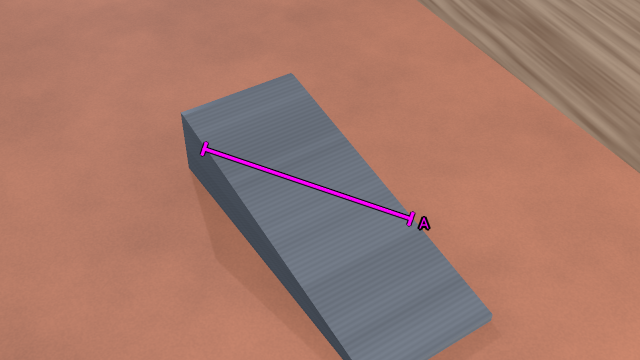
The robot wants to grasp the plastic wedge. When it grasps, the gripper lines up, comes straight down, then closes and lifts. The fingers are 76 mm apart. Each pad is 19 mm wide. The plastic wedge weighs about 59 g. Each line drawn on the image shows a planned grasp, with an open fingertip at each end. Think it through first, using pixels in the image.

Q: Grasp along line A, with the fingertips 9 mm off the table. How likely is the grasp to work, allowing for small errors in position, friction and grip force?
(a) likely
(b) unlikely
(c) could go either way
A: Open fingertips: (204, 148) and (410, 218)
Way in: a finger hits the plastic wedge at (212, 101).
Answer: b
